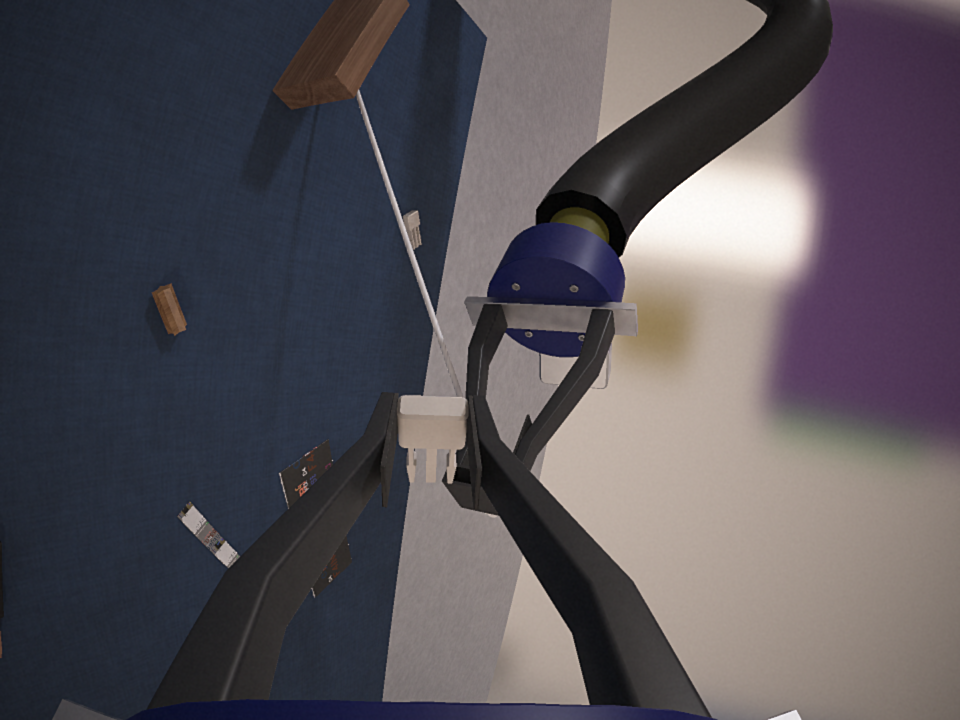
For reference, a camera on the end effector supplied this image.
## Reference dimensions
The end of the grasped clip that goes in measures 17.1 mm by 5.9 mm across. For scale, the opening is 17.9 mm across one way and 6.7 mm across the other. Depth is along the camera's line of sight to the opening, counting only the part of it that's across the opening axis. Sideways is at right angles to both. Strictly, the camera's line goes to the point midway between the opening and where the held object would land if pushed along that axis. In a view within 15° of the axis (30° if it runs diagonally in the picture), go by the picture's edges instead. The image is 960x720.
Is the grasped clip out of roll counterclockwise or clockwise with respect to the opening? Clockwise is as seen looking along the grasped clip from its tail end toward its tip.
counterclockwise

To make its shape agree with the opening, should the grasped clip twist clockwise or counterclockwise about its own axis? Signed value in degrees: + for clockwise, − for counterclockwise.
22

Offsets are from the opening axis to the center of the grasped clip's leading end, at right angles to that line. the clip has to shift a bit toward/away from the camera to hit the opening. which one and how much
away, 7.8 mm

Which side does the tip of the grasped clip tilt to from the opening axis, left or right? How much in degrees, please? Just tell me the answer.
left, 18°

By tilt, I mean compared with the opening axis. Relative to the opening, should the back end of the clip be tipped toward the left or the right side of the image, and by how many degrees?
Toward the left side, 18 degrees

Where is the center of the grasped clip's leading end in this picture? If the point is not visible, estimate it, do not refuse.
(431, 475)

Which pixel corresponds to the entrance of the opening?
(467, 475)

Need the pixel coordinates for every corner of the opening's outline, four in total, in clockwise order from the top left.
(451, 465), (489, 472), (484, 486), (445, 478)

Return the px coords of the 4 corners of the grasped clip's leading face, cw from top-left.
(410, 468), (452, 469), (452, 483), (409, 482)

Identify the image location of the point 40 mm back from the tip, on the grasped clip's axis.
(432, 408)

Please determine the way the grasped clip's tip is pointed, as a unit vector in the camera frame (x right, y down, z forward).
[-0.09, 0.68, 0.73]

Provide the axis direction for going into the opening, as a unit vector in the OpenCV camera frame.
[0.28, 0.64, 0.71]

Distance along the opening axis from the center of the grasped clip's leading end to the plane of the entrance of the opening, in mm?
25.0 mm

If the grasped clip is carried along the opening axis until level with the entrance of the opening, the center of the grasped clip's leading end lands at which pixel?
(452, 504)

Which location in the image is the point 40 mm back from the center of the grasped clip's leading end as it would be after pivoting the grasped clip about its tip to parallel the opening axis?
(385, 412)
